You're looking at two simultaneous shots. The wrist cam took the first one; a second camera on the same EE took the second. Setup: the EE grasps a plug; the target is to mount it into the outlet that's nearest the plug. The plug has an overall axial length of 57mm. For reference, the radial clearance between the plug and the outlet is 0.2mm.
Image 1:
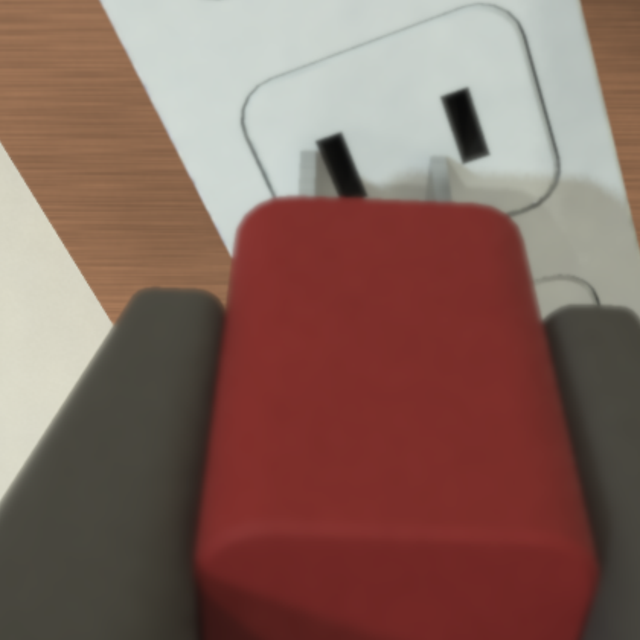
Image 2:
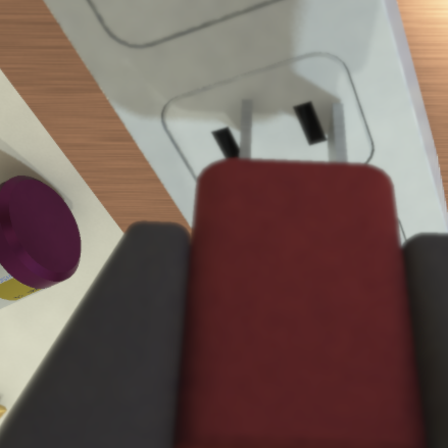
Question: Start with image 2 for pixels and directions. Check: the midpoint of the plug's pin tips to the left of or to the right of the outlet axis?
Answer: right
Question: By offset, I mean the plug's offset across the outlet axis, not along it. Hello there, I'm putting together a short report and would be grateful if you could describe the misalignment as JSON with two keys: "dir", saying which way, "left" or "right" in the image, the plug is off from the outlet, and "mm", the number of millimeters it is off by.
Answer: {"dir": "right", "mm": 3}
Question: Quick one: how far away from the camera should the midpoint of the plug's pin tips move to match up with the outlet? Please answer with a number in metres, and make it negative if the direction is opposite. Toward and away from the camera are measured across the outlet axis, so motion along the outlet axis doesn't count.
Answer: 0.003
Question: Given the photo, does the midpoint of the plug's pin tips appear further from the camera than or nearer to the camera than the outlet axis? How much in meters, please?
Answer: nearer, 0.003 m
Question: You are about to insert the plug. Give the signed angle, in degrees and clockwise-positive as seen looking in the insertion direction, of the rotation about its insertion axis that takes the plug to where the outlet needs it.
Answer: -24°
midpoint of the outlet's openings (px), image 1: (402, 148)
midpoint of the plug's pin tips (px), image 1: (370, 180)
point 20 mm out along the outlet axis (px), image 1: (413, 259)
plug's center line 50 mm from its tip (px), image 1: (387, 547)
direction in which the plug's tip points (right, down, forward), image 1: [0.02, -0.66, 0.75]
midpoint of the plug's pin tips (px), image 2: (290, 117)
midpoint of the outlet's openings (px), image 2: (269, 136)
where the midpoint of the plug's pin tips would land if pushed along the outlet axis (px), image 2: (290, 117)
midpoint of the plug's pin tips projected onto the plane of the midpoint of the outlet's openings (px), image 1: (370, 180)
